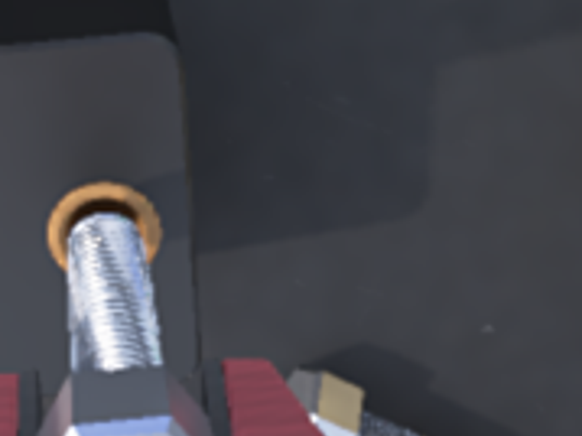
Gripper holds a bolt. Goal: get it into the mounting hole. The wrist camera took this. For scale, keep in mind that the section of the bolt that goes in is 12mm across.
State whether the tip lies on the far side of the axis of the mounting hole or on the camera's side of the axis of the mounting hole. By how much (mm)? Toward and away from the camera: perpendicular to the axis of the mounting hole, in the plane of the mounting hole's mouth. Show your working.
Tip at (105, 246), mounting hole at (104, 236)
Gap along the axis ≈ 6.6 mm
Pushed straight in, it lands at (104, 226)
Its miss has a component of 9.7 px towards the camera
Scale that way ≈ 5.52 px/mm
Offset = 9.7 / 5.52 = 1.8 mm
Answer: camera's side, 1.8 mm
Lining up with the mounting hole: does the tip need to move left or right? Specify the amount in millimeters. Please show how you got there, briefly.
Tip at (105, 246), mounting hole at (104, 236)
Gap along the axis ≈ 6.6 mm
Pushed straight in, it lands at (104, 226)
Its miss has a component of 0.5 px right
Scale that way ≈ 6.24 px/mm
Offset = 0.5 / 6.24 = 0.1 mm
Answer: left, 0.1 mm
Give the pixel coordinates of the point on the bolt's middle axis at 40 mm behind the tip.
(120, 398)
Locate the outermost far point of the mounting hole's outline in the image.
(106, 271)
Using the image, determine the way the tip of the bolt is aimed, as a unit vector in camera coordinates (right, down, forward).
[-0.06, -0.48, 0.87]
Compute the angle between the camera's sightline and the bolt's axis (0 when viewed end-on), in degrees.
29°
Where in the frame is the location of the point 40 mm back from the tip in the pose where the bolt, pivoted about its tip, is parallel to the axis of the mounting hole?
(113, 398)
